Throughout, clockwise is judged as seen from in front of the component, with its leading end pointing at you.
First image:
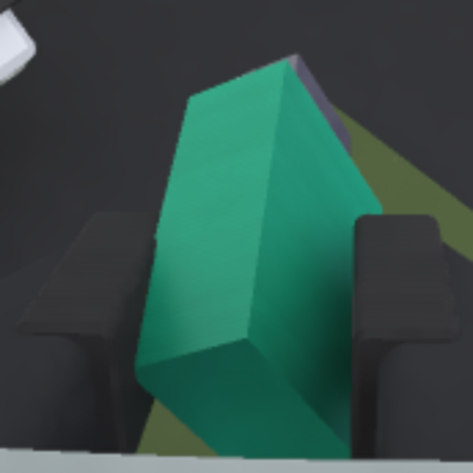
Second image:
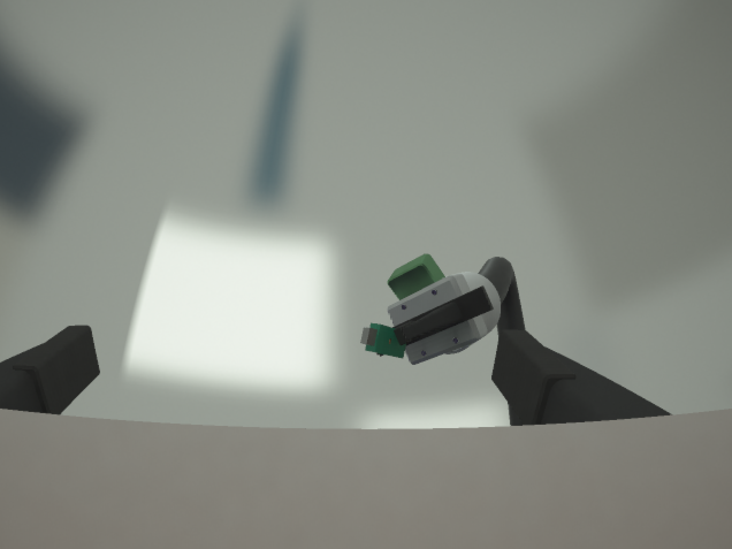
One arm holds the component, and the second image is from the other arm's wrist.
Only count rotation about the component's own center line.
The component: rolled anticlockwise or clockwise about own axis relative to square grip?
clockwise
